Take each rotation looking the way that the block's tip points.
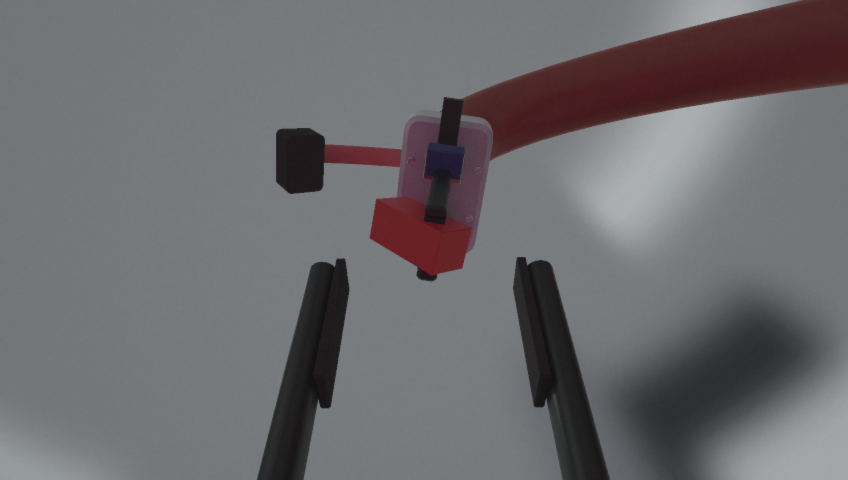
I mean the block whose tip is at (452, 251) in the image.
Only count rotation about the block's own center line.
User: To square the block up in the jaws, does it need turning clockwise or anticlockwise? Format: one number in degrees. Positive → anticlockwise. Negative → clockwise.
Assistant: -5
